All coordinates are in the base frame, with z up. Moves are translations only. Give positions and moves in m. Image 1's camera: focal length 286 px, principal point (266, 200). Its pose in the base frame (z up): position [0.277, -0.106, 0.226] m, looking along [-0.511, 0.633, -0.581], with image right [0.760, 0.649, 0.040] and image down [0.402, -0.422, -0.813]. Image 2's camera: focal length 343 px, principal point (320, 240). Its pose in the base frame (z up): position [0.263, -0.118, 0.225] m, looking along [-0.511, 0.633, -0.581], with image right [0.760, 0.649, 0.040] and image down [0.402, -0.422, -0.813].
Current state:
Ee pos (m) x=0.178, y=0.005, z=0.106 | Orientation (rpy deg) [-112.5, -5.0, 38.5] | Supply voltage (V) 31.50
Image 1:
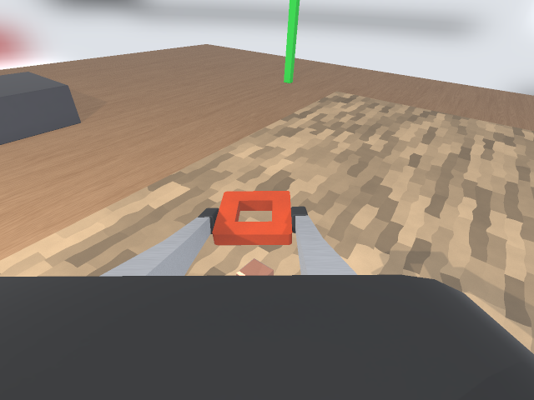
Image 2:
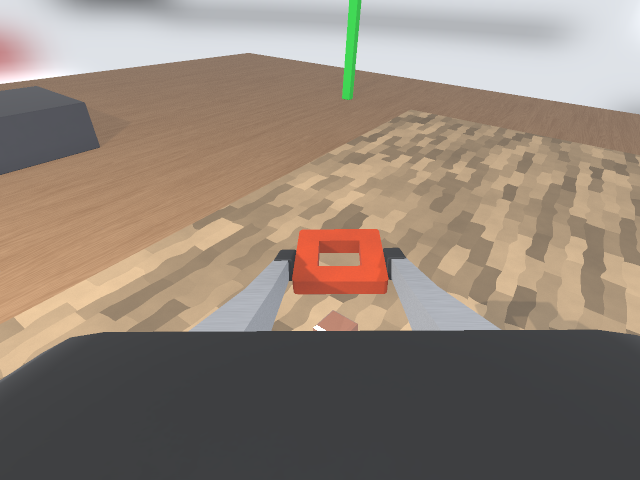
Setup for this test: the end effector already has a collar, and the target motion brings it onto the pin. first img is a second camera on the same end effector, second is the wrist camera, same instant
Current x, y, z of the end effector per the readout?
x=0.178, y=0.005, z=0.106
